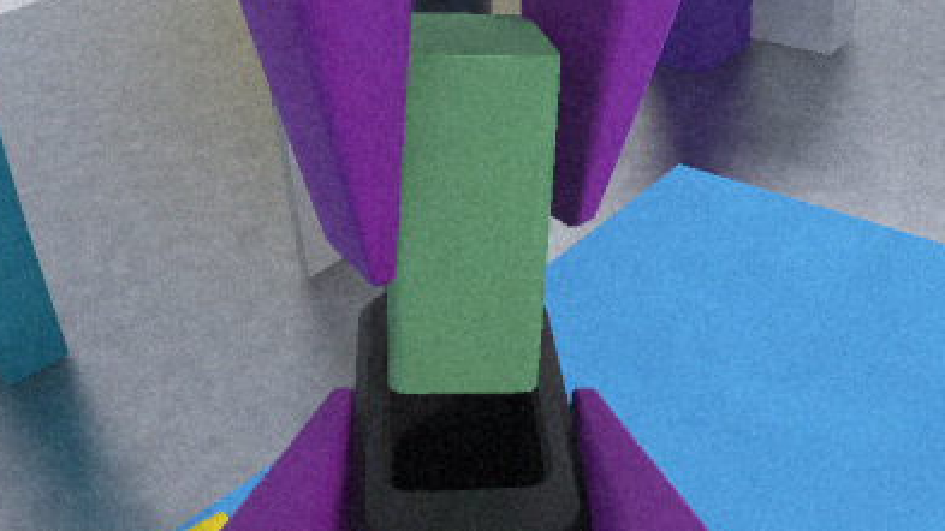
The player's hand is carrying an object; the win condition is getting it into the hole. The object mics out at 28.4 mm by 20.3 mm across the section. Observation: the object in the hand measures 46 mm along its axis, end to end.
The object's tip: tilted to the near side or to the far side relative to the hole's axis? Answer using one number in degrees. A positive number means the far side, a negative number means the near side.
-8
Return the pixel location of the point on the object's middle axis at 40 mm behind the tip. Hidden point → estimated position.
[466, 76]
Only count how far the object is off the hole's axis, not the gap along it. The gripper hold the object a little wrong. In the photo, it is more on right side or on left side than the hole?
Left side
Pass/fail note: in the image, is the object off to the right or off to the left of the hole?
Off to the left
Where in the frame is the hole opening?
[462, 411]
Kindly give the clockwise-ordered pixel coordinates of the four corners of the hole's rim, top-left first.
[388, 351], [523, 346], [548, 480], [389, 487]
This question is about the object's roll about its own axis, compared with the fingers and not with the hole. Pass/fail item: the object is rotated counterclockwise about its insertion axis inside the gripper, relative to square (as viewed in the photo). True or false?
False
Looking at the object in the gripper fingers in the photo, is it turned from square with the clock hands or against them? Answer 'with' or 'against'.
with
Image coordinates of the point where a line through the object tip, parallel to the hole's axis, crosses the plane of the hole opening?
[456, 373]
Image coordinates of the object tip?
[457, 342]
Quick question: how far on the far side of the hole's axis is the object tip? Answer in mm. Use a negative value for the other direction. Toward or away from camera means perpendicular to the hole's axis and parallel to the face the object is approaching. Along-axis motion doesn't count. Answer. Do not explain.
9
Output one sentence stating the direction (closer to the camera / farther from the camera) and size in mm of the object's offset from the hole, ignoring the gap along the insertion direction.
The object is 9 mm farther from the camera.
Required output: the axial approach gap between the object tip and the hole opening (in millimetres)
6 mm
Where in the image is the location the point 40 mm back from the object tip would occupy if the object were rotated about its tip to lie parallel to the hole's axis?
[457, 90]
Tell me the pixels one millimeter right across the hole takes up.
7.0
